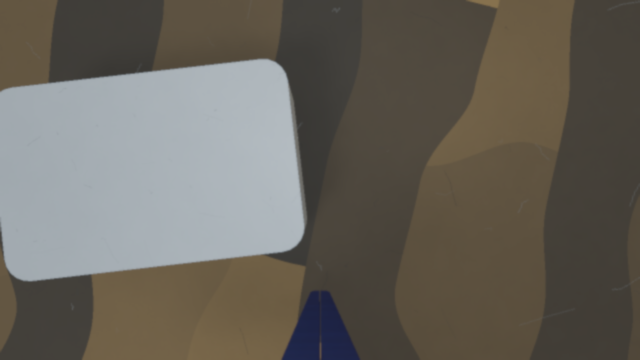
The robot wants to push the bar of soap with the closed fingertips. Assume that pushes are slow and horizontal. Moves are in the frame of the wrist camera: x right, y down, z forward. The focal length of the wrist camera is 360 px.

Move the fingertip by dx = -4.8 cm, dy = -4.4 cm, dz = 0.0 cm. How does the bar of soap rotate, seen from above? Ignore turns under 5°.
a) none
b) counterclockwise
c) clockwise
b

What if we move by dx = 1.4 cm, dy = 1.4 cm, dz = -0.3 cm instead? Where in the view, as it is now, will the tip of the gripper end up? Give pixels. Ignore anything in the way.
[365, 343]
